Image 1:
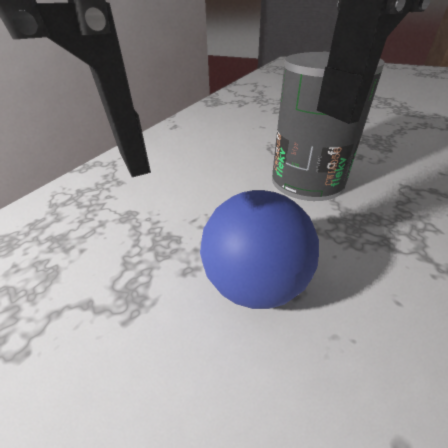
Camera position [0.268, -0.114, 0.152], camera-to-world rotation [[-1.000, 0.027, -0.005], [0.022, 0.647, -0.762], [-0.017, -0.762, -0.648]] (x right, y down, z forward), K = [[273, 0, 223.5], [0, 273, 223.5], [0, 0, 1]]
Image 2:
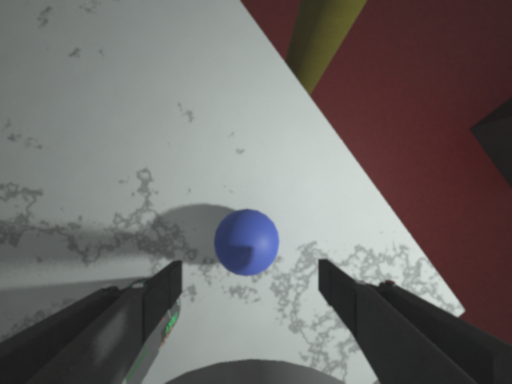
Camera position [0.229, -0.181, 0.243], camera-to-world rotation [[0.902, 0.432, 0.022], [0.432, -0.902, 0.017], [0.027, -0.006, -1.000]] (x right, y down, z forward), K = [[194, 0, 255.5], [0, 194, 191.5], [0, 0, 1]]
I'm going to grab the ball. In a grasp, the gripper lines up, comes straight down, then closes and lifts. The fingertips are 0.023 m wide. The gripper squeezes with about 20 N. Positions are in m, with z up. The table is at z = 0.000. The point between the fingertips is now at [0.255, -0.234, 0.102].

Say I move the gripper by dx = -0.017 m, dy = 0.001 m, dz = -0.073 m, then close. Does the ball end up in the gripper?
Yes

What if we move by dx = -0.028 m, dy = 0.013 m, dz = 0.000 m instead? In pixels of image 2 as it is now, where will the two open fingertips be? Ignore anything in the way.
[155, 243] and [291, 241]

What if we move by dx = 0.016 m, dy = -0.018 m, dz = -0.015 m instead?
[197, 297] and [319, 295]

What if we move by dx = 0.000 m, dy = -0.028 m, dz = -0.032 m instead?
[181, 290] and [291, 288]

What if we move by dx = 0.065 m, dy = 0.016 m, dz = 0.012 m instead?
[275, 302] and [419, 300]

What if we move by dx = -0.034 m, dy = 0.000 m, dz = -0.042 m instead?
[165, 241] and [270, 240]

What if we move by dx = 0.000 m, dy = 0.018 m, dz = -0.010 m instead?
[197, 250] and [323, 248]

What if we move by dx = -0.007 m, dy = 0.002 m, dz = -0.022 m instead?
[185, 258] and [302, 257]

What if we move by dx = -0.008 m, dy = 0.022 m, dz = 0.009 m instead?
[181, 247] and [325, 246]
